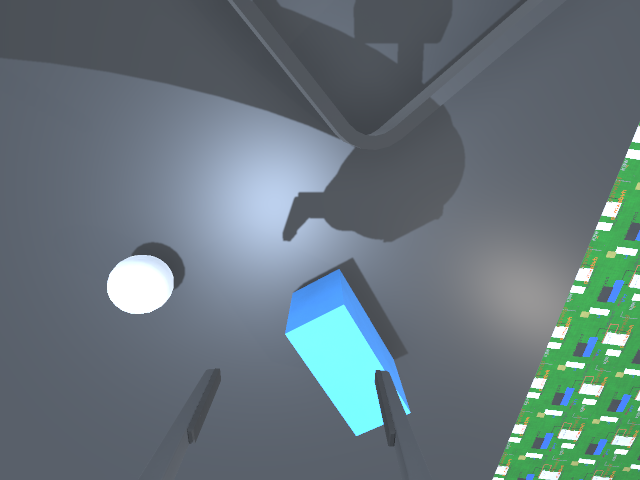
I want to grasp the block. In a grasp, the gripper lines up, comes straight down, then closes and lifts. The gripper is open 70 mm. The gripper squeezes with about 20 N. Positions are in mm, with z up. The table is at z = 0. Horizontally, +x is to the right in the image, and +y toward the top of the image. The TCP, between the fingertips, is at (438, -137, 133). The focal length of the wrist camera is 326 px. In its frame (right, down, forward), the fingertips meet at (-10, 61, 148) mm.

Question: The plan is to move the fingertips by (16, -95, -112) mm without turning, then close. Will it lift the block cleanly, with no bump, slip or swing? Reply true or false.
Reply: false

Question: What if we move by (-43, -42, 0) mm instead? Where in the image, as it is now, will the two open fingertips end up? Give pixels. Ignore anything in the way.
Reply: (142, 444) and (283, 445)

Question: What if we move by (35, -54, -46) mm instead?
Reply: (304, 394) and (414, 395)

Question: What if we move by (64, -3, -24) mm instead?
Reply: (355, 347) and (488, 349)

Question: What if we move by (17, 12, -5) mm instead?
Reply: (258, 345) and (410, 347)

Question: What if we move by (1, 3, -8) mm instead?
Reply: (227, 357) and (374, 358)

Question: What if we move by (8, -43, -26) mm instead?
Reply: (255, 403) and (377, 405)

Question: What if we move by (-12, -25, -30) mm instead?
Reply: (220, 372) and (343, 373)
